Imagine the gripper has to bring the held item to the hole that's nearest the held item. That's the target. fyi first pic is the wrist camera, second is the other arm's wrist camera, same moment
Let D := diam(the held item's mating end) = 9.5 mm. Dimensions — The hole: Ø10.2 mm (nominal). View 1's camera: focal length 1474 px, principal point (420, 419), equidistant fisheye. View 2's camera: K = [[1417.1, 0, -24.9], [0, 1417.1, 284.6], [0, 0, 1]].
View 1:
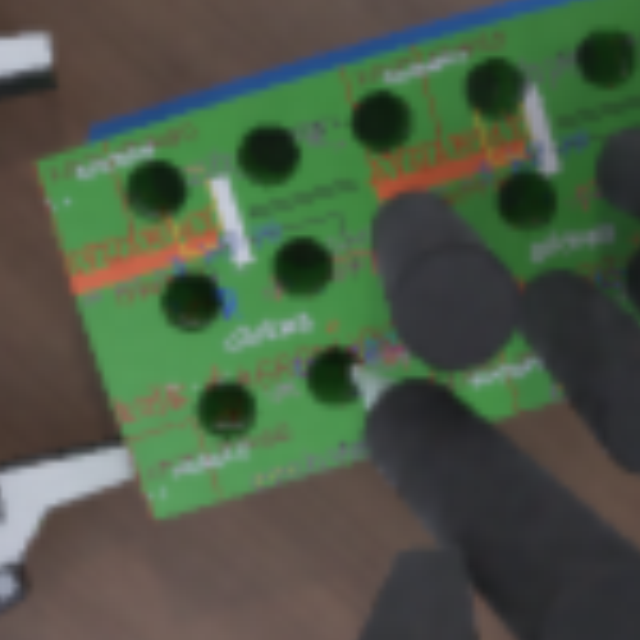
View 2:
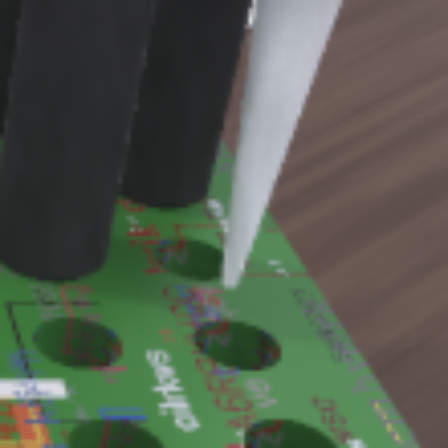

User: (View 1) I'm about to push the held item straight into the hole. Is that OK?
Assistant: No. Tilt the held item's rear end 11° left, pivoting on its tip. Move the held item 3.5 mm left and 2.2 mm toward the bottom of the picture. Then push it straight in.
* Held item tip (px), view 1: (358, 371)
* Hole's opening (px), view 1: (336, 377)
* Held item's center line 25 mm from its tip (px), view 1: (394, 408)
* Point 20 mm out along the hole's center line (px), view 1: (337, 404)
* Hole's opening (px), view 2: (237, 344)
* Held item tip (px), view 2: (228, 284)
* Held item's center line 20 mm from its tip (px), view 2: (269, 116)
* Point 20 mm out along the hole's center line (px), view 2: (277, 191)
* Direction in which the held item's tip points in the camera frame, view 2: [-0.16, 0.92, 0.36]
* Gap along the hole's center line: 5.7 mm
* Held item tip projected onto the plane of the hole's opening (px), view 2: (218, 325)
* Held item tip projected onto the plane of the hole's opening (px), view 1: (357, 364)
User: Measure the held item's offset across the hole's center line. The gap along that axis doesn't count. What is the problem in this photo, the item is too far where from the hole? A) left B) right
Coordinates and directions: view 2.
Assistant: A
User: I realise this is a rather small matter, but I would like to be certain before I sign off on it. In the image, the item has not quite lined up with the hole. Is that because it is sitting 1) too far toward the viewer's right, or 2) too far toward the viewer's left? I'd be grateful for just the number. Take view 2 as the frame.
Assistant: 2
